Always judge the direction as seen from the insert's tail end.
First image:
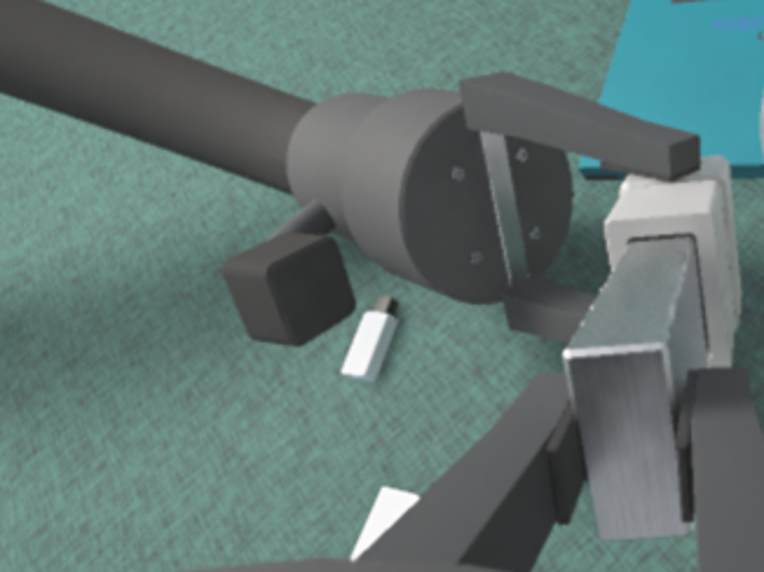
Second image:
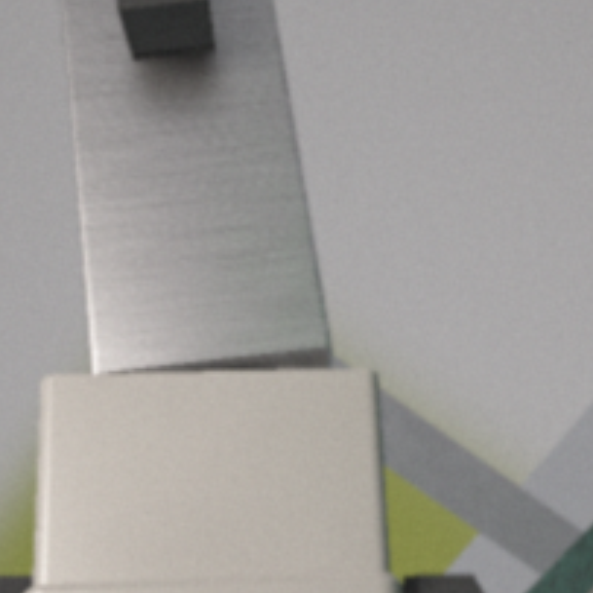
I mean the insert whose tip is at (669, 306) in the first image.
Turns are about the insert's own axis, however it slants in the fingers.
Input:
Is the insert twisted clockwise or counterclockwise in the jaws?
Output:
counterclockwise
